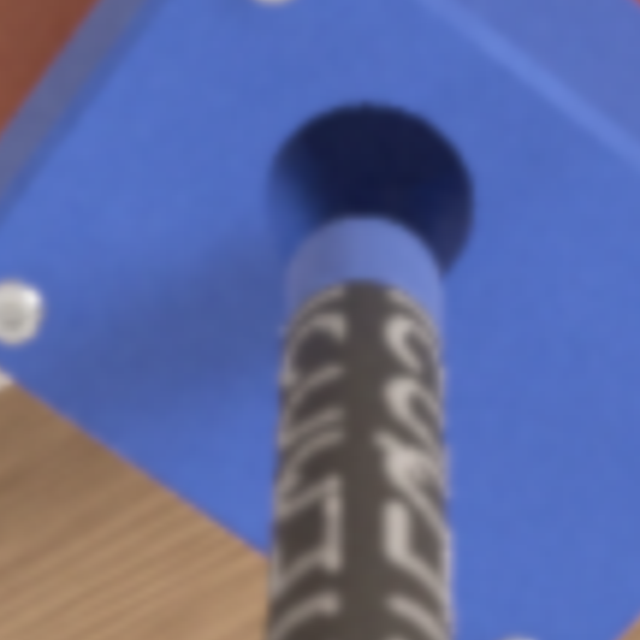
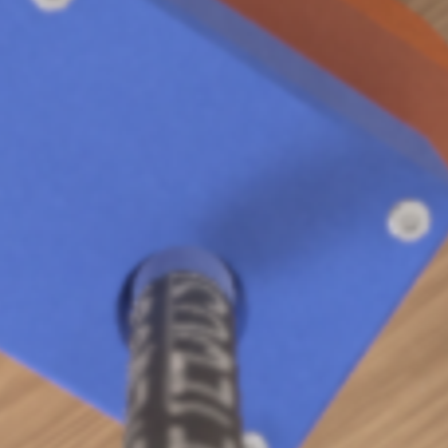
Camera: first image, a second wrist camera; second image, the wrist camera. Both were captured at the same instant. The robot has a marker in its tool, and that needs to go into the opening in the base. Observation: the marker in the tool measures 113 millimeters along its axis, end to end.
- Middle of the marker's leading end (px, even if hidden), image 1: (362, 285)
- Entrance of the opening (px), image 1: (368, 204)
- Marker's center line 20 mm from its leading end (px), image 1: (361, 409)
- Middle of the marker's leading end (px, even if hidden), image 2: (183, 291)
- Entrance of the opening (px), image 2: (182, 312)
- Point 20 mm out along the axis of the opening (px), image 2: (193, 368)
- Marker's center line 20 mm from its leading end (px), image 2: (183, 345)
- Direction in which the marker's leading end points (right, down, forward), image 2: [0.00, -0.37, 0.93]
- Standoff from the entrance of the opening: 5.1 mm
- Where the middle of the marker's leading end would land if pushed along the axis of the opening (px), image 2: (180, 278)
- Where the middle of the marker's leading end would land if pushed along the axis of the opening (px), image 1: (367, 257)
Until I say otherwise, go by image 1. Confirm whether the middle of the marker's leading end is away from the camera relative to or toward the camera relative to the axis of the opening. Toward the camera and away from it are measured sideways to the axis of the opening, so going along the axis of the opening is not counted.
Away
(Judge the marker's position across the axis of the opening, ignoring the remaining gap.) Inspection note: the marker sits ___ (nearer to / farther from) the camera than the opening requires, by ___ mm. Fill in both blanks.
Farther from, 4.0 mm
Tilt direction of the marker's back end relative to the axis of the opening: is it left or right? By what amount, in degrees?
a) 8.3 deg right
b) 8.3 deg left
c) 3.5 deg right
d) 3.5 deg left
c
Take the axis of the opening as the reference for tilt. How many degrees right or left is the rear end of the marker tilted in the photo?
3.5° right.
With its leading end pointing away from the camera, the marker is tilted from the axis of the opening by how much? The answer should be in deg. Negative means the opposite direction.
-0.4
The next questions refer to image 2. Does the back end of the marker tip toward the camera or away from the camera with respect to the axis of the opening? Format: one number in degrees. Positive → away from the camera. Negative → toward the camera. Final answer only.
-1.4
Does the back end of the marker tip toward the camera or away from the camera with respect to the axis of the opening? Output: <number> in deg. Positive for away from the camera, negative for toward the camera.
-1.4
